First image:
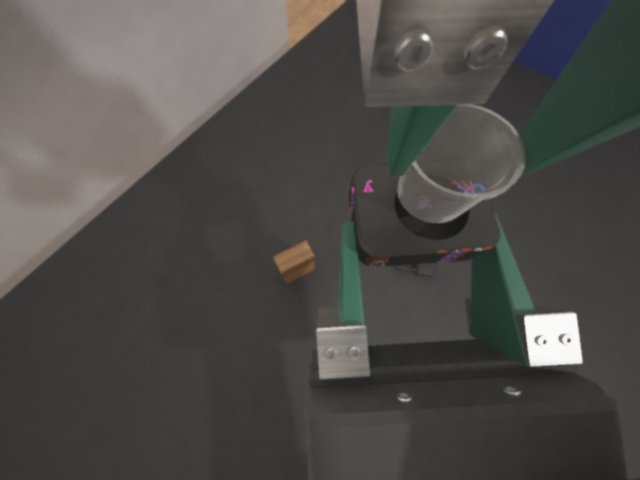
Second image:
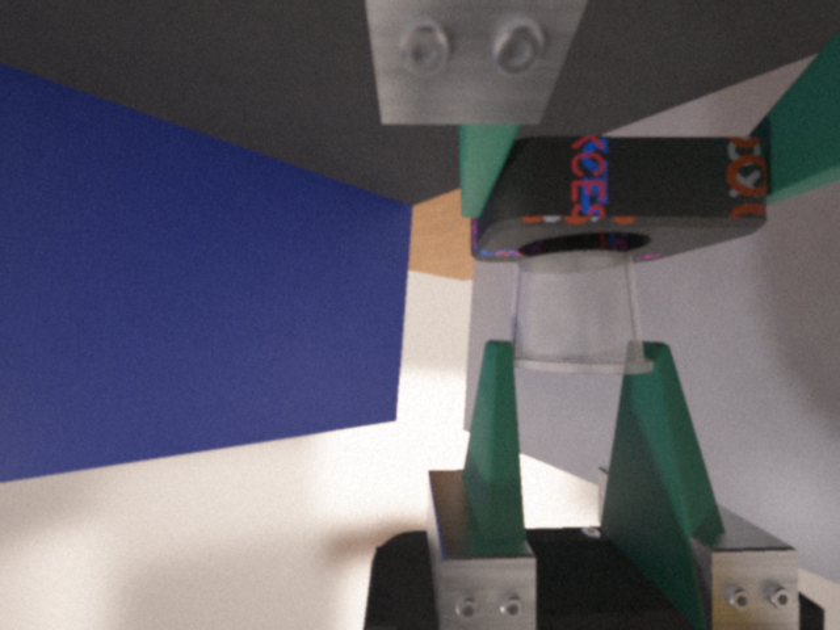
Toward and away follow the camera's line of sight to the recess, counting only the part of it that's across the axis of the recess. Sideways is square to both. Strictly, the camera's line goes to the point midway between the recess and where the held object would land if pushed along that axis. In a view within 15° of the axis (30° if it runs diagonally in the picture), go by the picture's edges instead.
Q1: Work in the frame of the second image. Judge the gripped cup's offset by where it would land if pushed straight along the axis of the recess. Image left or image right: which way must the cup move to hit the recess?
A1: Image right

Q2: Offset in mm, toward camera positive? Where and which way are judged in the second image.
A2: -4.1 mm
